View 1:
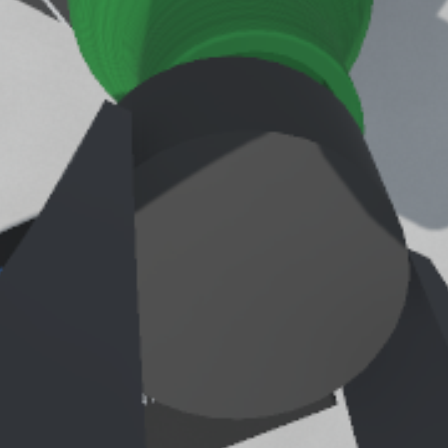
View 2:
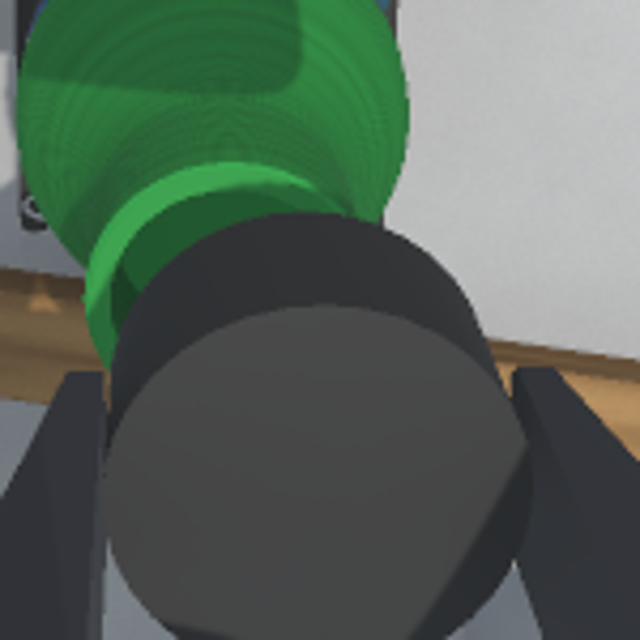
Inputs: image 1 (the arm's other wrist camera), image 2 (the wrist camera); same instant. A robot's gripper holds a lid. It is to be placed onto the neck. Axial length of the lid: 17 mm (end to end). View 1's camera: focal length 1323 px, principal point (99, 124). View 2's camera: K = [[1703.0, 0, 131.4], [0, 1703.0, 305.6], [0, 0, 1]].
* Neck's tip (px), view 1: (251, 137)
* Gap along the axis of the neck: 16.8 mm
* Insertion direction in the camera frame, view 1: [0.01, -0.40, 0.91]
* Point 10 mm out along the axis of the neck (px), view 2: (234, 352)
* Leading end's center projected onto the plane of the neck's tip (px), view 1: (214, 122)
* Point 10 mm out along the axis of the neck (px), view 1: (260, 177)
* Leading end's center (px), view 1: (225, 191)
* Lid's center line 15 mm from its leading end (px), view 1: (239, 269)
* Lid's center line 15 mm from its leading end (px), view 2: (313, 485)
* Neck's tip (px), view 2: (229, 302)
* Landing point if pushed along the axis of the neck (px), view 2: (283, 298)
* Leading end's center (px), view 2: (298, 386)
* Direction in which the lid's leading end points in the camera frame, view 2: [0.02, -0.40, 0.91]
